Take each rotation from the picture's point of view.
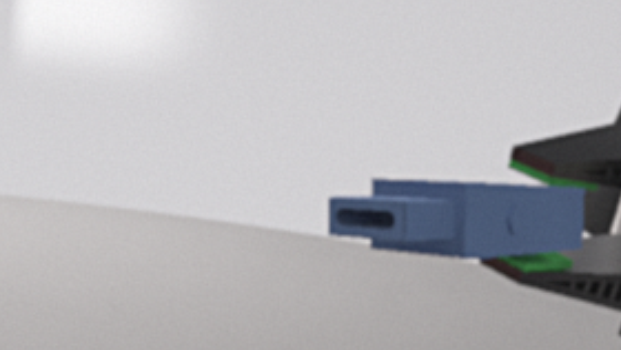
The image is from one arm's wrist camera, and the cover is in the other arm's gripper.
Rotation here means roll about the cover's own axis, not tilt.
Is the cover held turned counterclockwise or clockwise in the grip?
Counterclockwise
